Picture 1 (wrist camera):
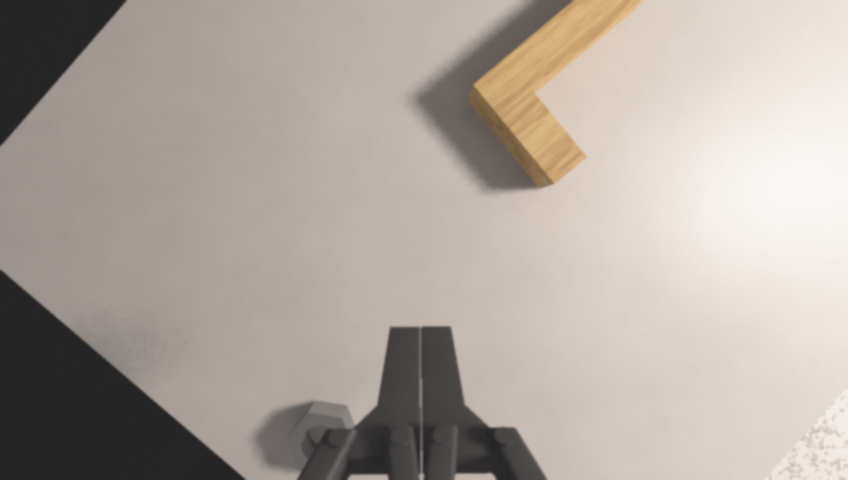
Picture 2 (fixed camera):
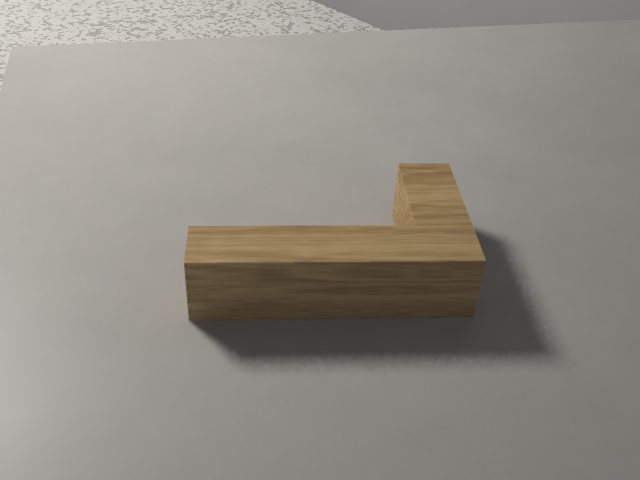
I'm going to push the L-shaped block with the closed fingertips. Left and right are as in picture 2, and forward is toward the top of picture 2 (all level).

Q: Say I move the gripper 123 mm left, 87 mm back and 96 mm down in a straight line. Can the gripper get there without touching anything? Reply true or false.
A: false
